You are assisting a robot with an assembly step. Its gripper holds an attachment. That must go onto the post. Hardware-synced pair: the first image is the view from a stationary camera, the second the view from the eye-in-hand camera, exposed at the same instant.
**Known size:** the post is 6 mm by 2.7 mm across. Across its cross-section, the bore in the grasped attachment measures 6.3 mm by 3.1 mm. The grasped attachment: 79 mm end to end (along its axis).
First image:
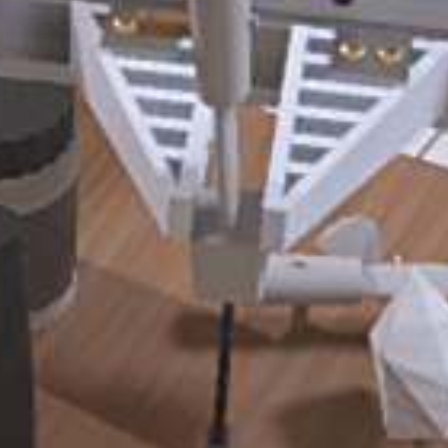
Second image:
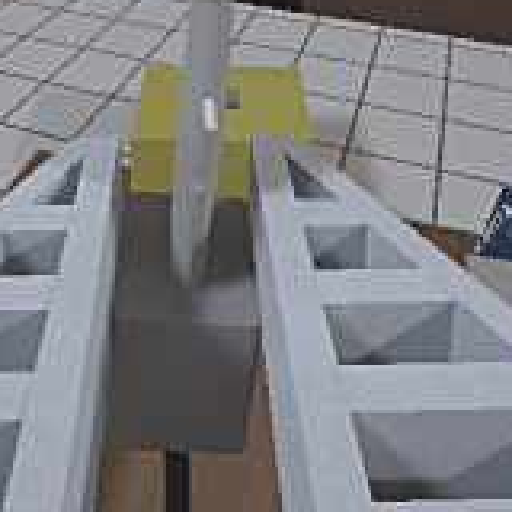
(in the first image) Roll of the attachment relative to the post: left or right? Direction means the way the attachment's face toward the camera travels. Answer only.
Left
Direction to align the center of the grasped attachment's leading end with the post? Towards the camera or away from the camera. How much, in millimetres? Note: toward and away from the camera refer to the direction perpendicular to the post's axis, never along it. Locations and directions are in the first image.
1.3 mm away
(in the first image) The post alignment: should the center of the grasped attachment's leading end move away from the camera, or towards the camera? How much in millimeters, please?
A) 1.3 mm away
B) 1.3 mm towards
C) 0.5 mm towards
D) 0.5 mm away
A
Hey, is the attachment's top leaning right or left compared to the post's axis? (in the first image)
Left
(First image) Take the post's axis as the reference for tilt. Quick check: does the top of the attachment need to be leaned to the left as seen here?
No.
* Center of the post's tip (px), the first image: (228, 304)
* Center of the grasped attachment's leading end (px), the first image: (231, 275)
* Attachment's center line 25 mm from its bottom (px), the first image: (227, 181)
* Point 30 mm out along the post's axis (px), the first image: (237, 194)
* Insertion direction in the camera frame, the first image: [-0.03, 0.79, 0.62]
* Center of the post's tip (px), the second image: (176, 446)
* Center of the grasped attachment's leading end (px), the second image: (174, 371)
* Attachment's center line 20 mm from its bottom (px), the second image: (190, 218)
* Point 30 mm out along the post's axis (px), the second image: (172, 223)
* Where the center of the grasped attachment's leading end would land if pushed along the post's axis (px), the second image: (175, 434)
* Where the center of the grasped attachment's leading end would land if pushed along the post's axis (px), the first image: (228, 308)
